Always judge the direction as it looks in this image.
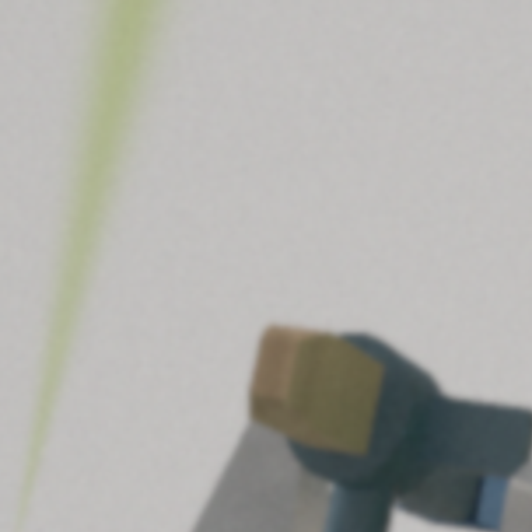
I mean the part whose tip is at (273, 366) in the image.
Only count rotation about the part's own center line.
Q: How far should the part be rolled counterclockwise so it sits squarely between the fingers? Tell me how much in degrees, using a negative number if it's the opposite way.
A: -11

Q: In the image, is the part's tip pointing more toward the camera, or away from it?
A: toward

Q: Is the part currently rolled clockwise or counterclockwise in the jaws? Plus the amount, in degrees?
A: counterclockwise, 11°
